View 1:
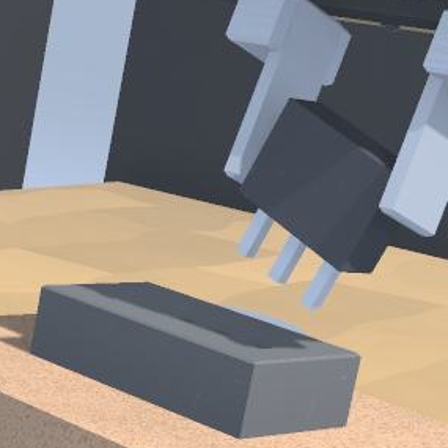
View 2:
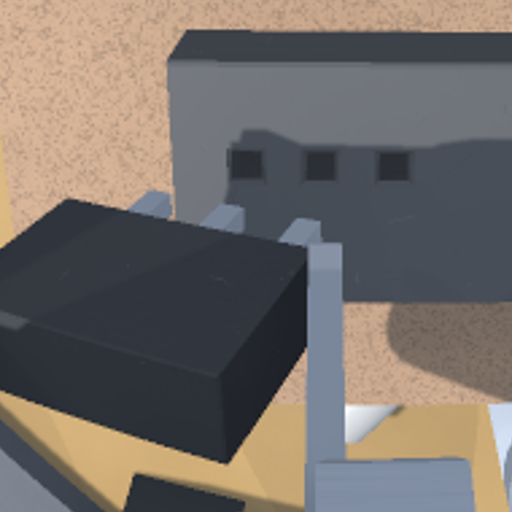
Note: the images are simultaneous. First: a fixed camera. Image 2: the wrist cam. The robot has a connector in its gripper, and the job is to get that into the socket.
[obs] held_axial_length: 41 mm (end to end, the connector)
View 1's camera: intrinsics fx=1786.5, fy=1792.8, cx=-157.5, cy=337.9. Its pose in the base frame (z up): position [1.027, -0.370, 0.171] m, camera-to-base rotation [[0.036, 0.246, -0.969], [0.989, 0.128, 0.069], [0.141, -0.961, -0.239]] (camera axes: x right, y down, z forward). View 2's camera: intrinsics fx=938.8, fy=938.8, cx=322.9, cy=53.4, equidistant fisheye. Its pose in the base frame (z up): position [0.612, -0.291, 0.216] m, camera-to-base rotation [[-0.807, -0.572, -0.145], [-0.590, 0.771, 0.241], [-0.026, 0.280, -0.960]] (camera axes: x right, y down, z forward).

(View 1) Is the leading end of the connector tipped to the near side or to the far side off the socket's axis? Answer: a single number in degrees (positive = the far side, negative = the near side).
9
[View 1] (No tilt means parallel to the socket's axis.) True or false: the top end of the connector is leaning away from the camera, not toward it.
False
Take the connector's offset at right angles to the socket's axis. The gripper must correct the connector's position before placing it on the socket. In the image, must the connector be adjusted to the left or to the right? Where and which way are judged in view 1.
To the left
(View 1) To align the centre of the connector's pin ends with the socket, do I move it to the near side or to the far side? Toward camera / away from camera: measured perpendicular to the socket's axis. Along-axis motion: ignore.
far side
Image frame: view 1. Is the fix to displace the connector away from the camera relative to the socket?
Yes
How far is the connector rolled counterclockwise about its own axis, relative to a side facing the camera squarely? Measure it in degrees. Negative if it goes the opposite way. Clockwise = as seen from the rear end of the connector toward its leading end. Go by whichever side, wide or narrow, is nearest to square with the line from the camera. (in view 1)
-32
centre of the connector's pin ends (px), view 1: (276, 279)
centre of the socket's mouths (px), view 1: (224, 332)
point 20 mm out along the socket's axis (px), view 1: (239, 257)
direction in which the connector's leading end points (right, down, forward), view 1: [-0.37, 0.82, 0.44]
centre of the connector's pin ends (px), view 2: (232, 216)
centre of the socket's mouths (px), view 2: (320, 168)
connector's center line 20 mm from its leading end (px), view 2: (166, 285)
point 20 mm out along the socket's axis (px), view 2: (316, 223)
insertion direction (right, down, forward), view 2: [0.03, -0.28, 0.96]
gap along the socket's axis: 17.2 mm
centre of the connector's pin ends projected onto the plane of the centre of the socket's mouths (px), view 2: (244, 169)
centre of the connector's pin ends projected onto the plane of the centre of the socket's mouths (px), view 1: (262, 345)
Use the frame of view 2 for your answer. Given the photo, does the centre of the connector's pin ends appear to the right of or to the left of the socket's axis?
left
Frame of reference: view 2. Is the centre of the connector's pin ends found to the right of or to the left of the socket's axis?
left
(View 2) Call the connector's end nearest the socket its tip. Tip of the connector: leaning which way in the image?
Right
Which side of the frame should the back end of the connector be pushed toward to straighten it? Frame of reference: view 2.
Right
